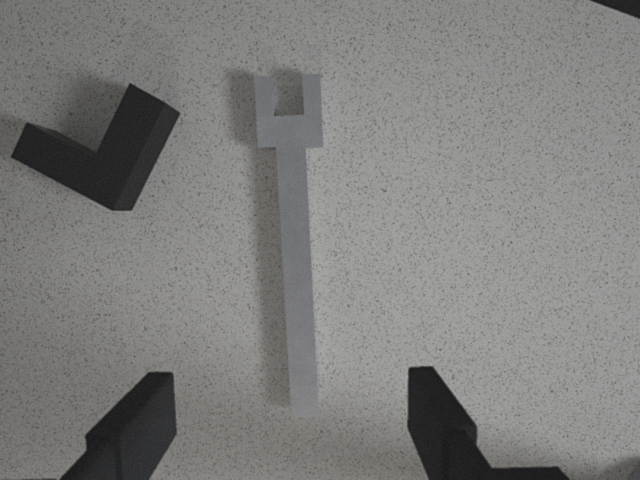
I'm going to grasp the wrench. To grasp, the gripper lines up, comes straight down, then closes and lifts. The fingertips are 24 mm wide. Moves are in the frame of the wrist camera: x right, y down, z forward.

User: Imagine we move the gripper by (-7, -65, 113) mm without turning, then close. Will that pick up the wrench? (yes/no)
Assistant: no

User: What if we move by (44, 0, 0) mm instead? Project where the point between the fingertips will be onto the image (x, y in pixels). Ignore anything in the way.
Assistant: (404, 401)

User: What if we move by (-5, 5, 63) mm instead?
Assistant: (291, 357)
